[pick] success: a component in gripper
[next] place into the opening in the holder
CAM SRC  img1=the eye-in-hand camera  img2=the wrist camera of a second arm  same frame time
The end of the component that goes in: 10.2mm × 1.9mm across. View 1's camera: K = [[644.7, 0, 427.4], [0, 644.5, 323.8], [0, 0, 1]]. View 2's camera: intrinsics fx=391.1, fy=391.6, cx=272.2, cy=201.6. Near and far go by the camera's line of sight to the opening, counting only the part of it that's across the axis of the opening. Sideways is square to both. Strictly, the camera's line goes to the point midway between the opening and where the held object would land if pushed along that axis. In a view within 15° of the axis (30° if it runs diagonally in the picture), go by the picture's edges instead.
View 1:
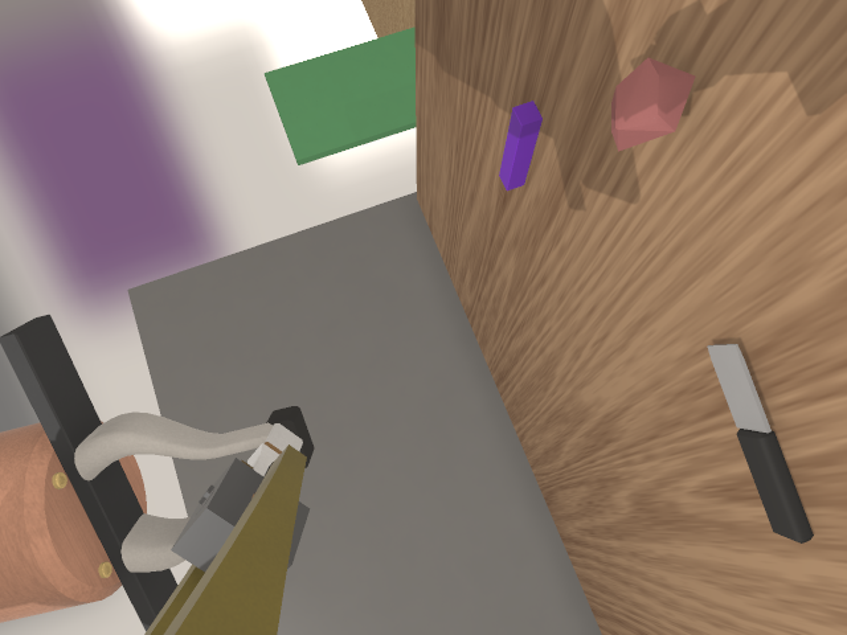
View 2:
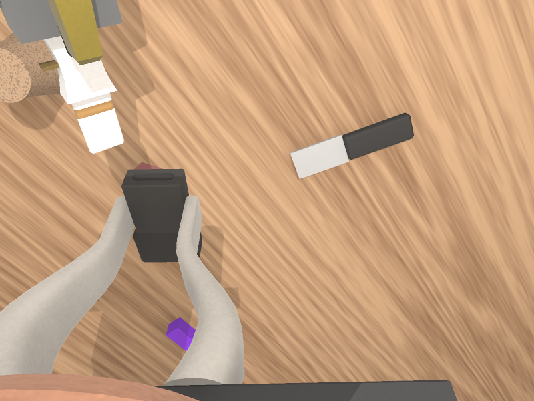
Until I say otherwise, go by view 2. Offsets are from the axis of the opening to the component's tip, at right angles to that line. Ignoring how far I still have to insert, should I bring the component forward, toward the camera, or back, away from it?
I should bring it forward.
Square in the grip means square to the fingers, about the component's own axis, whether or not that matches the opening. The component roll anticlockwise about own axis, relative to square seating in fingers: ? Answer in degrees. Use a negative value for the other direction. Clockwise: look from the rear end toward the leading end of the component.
0
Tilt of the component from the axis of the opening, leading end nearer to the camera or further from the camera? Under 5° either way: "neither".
neither
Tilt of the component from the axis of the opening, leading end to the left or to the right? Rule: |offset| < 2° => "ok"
ok
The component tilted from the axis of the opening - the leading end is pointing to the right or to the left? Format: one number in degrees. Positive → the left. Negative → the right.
0
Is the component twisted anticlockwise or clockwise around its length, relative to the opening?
Anticlockwise
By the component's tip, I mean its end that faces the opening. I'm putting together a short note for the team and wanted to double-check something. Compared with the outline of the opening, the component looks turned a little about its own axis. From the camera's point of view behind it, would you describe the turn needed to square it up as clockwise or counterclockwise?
Clockwise
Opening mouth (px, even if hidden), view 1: x=271, y=480
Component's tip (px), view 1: x=288, y=433
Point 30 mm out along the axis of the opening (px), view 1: x=242, y=543
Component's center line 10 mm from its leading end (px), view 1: x=280, y=450
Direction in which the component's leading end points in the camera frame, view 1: [0.02, -0.33, 0.94]
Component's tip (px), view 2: x=107, y=146
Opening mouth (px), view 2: x=153, y=176
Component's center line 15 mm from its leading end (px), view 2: x=91, y=100
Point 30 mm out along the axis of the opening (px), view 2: x=125, y=73
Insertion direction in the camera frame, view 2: [0.00, 0.73, 0.68]
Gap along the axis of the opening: 2.4 mm
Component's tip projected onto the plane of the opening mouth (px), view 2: x=110, y=153
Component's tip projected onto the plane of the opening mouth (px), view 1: x=290, y=429
